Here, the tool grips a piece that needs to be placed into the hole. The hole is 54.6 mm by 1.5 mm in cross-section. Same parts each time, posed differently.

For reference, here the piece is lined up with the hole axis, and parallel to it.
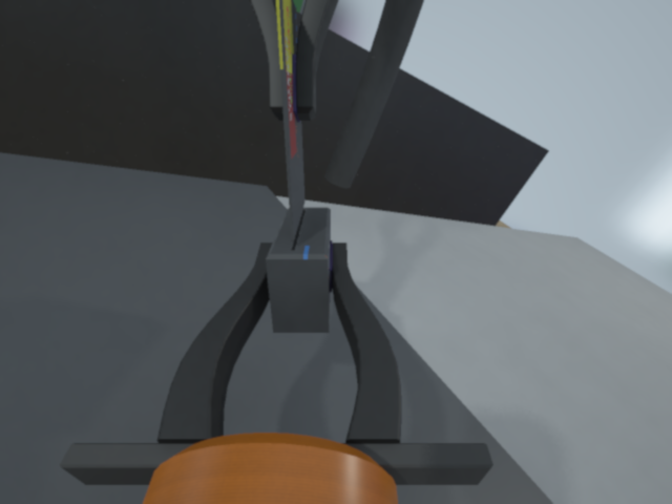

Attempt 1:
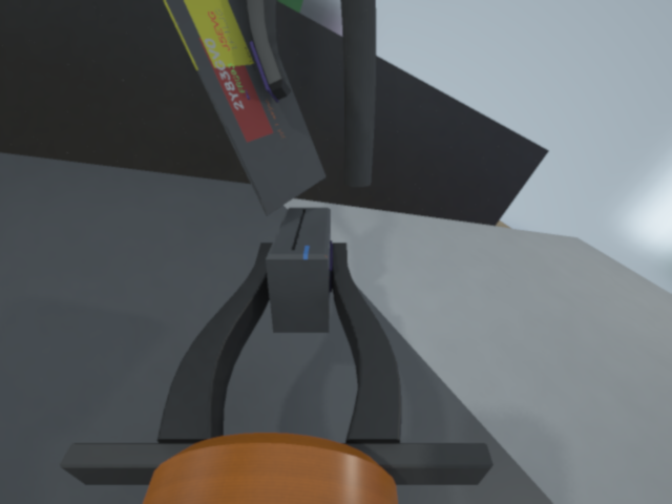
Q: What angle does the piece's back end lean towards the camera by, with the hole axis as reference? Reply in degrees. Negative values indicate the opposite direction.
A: -6

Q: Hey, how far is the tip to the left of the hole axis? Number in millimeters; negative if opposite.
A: -0.9

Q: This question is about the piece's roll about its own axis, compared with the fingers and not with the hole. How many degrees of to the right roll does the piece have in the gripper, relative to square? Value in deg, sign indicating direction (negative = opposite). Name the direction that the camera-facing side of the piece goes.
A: -28

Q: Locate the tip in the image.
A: (299, 194)

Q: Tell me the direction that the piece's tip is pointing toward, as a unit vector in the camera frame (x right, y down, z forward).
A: [0.36, 0.86, 0.36]

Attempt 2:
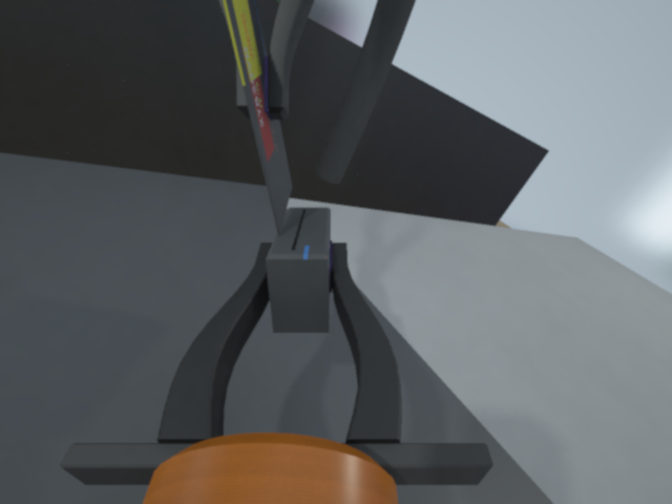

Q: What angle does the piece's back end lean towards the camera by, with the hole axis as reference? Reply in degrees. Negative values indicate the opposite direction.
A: 8

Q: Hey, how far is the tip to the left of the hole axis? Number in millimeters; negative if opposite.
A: 6.0

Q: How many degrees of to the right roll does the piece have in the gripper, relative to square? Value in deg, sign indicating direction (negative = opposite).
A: 1

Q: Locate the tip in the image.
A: (286, 208)

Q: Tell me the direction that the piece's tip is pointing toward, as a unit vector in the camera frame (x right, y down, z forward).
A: [0.10, 0.81, 0.58]

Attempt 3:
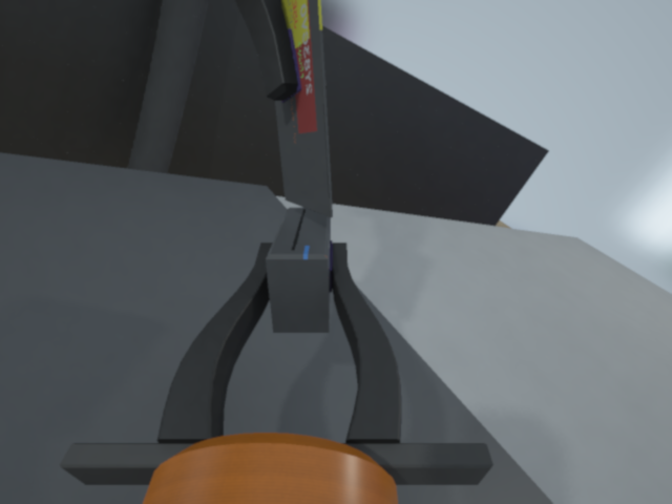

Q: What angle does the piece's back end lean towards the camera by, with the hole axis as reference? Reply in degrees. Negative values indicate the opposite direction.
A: -7

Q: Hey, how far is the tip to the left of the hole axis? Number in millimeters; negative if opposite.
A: -3.1

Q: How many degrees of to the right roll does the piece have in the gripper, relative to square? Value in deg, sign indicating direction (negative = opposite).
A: -13

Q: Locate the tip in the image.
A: (305, 207)

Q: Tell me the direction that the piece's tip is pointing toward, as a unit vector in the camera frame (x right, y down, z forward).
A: [0.05, 0.94, 0.33]

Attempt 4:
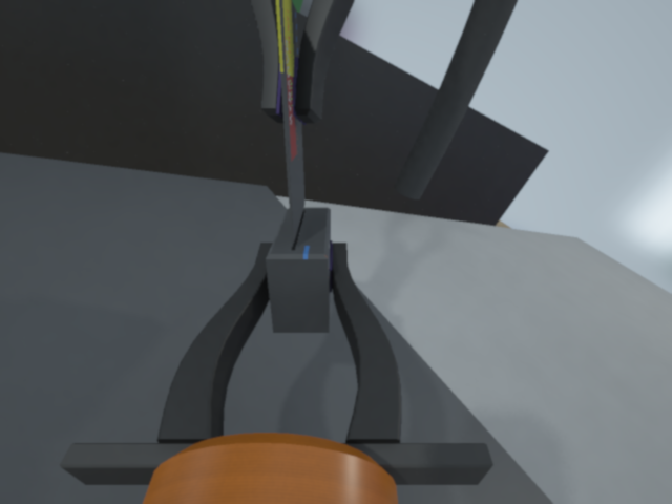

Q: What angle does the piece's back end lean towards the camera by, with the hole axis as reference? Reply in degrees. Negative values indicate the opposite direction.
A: 0

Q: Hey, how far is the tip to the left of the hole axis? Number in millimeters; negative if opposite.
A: 0.0

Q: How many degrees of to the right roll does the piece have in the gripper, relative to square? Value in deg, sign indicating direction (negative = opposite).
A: 16

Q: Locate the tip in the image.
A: (299, 220)

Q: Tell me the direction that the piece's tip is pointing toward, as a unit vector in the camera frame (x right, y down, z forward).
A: [0.00, 0.90, 0.44]

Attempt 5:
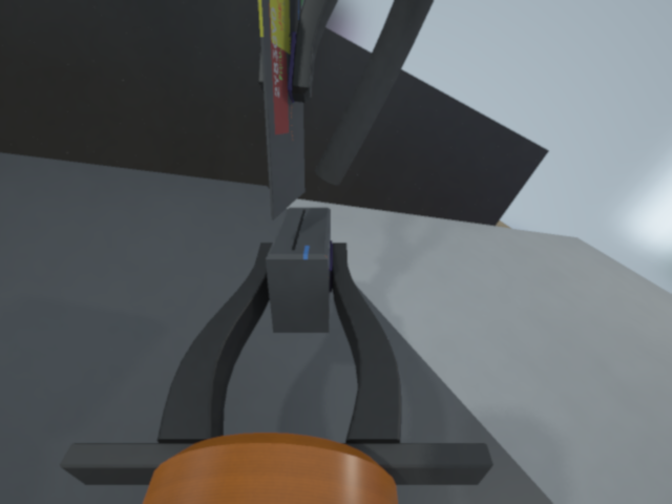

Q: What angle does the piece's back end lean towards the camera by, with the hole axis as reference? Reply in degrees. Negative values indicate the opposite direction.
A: -3

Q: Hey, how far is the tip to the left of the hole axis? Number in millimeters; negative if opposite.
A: 3.5

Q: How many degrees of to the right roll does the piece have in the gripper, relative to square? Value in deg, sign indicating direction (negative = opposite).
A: -8

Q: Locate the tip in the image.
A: (290, 204)

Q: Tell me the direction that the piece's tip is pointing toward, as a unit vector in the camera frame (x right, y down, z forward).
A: [-0.02, 0.92, 0.39]

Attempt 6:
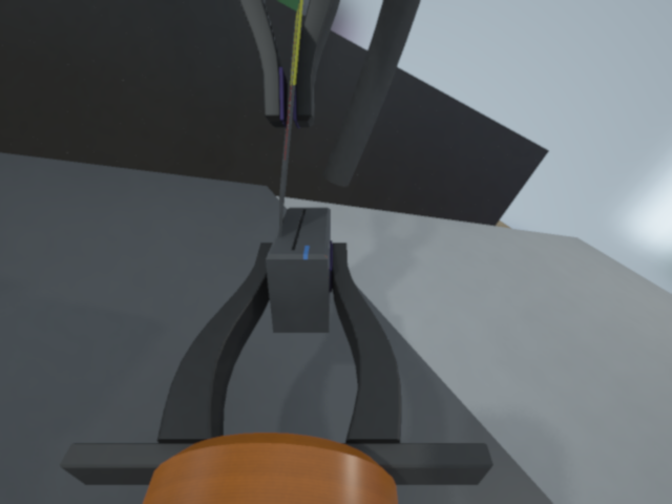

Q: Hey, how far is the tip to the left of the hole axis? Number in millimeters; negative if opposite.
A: 9.2

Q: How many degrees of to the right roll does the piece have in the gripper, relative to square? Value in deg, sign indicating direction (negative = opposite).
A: 9

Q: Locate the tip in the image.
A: (279, 217)

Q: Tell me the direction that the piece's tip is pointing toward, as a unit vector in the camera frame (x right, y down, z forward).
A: [-0.16, 0.89, 0.42]

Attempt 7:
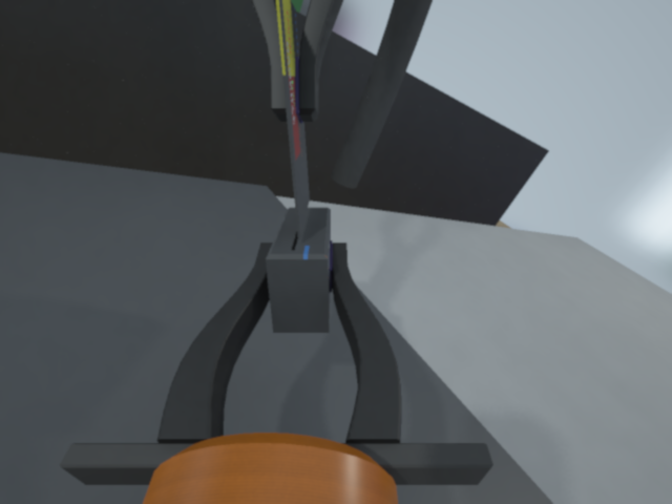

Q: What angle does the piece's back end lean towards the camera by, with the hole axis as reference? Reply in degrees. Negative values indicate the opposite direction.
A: 1

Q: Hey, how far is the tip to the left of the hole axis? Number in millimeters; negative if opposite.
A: -2.7

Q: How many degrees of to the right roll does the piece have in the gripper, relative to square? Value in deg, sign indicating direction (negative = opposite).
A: 1

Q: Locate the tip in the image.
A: (304, 217)

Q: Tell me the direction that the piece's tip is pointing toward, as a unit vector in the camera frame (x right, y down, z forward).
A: [0.03, 0.88, 0.46]
